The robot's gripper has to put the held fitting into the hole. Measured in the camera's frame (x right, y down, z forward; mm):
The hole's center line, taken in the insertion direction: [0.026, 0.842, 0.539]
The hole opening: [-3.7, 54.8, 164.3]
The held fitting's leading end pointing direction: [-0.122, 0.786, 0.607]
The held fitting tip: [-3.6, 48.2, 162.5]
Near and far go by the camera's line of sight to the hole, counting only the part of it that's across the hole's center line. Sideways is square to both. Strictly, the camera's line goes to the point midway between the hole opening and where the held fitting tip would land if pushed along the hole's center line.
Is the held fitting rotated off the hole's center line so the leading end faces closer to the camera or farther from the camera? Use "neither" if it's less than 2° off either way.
Farther

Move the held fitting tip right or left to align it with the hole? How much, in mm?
0.3 mm left

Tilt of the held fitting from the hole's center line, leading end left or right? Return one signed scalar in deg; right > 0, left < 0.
-8

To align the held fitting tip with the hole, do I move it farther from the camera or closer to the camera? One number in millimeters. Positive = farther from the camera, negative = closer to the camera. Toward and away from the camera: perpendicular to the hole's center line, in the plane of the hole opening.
-2.1
